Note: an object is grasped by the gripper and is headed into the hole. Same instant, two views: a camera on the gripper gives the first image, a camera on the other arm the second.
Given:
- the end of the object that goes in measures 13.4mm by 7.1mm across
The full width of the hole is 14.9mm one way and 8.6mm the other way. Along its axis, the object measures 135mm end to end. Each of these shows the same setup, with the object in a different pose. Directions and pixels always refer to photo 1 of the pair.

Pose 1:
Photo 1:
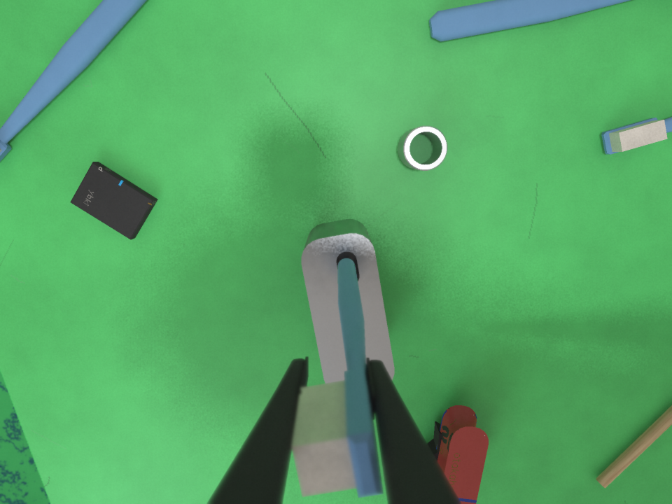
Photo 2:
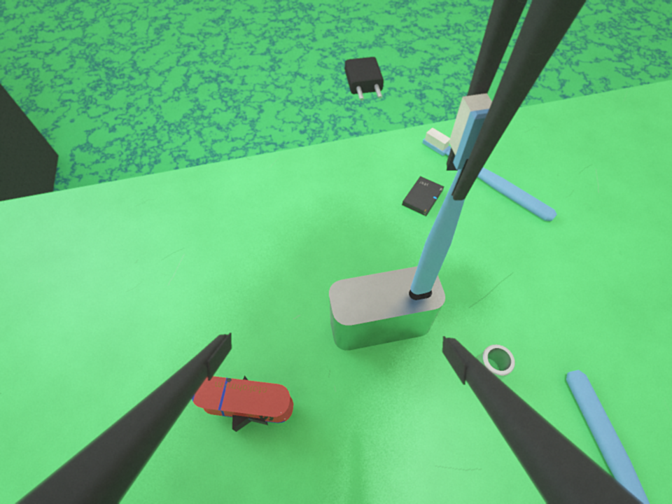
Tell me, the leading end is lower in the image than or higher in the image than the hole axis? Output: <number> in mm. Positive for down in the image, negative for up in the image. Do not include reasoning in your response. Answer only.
0.7

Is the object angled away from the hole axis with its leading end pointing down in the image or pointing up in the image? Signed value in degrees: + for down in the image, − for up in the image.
0

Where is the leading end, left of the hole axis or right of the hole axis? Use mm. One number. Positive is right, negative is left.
-0.2
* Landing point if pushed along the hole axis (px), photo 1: (347, 270)

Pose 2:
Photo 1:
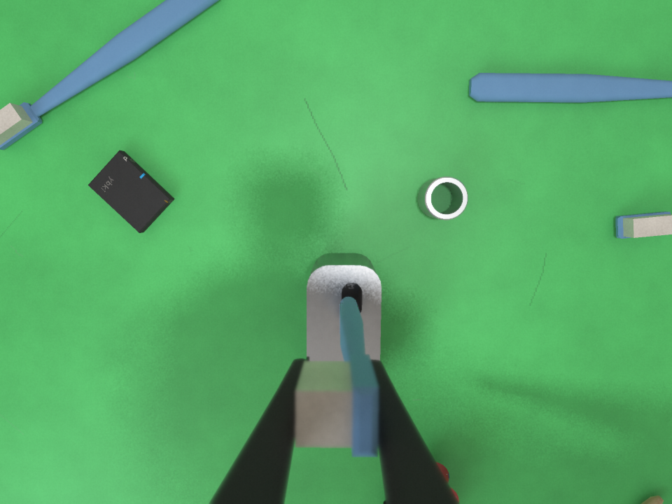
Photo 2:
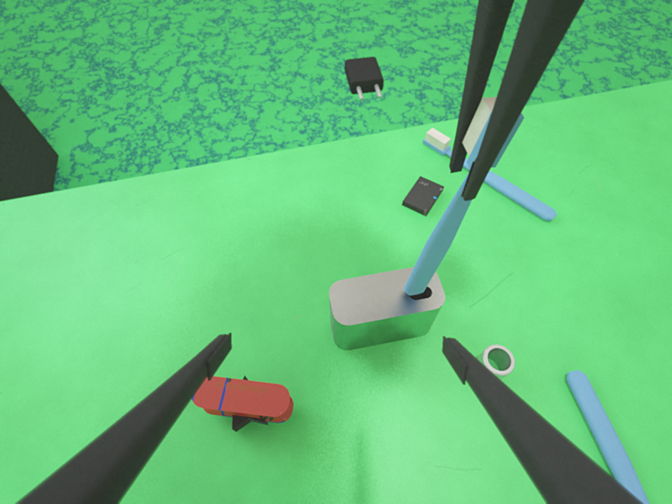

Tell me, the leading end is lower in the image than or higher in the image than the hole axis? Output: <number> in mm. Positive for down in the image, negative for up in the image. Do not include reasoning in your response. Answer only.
4.7

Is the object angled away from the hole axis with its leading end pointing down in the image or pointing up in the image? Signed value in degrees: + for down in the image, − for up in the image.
5

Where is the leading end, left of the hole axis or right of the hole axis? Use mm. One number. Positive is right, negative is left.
-1.5
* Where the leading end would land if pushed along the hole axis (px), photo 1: (348, 311)

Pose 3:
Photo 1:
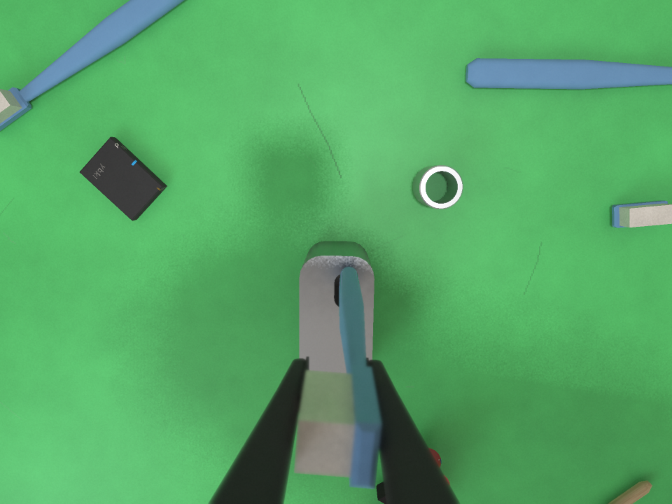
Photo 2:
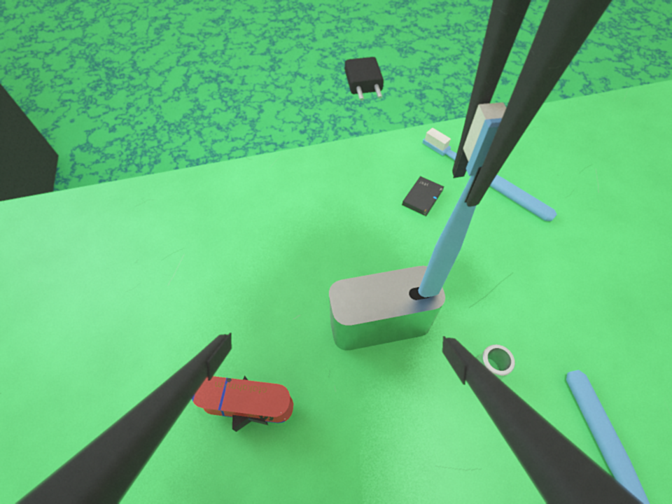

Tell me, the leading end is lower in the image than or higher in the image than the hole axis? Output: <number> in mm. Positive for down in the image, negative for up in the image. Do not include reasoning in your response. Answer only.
-4.3

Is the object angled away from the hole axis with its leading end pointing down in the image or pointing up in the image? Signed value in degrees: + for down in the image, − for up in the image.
0

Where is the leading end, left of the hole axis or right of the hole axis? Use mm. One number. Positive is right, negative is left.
1.5
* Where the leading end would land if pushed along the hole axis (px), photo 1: (348, 280)

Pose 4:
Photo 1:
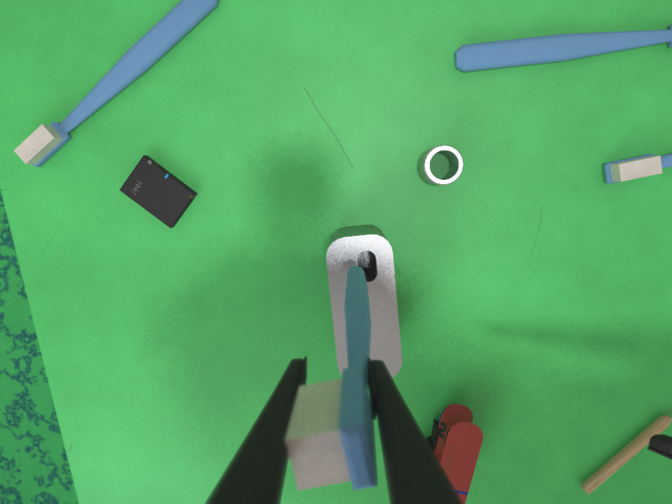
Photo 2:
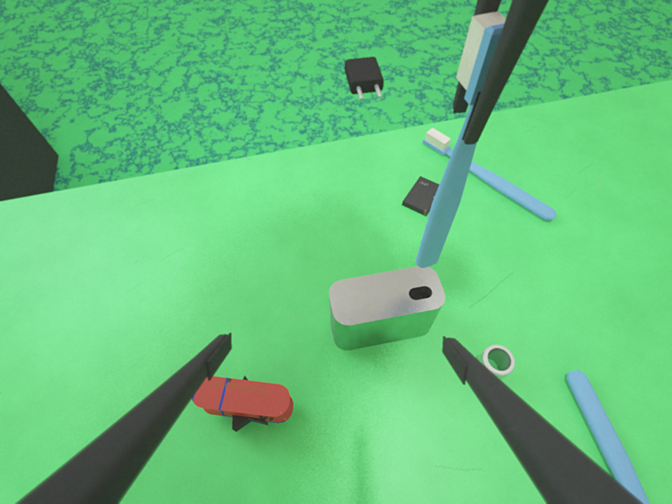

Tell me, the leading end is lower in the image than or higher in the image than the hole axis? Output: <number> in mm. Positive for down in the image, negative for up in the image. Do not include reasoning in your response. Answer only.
0.7

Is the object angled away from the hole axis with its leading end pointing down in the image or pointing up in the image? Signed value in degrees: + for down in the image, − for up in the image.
0

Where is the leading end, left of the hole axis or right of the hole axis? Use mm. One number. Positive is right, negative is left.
-5.2
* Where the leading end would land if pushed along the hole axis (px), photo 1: (356, 267)

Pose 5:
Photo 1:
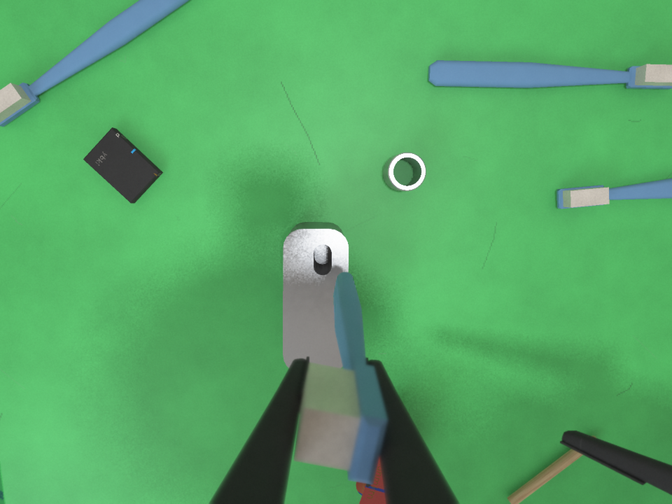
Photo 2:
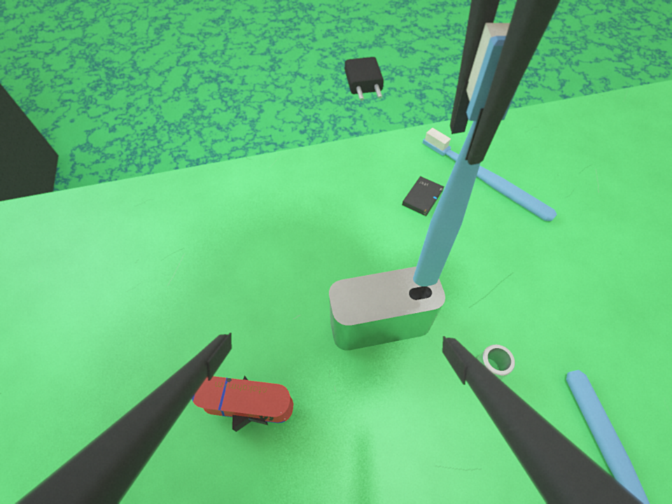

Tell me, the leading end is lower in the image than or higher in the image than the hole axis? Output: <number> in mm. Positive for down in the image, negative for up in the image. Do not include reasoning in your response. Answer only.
6.4

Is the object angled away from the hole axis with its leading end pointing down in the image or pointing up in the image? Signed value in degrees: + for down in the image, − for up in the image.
0

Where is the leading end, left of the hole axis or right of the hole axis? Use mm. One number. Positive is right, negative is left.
8.4
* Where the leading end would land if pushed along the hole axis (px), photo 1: (340, 273)
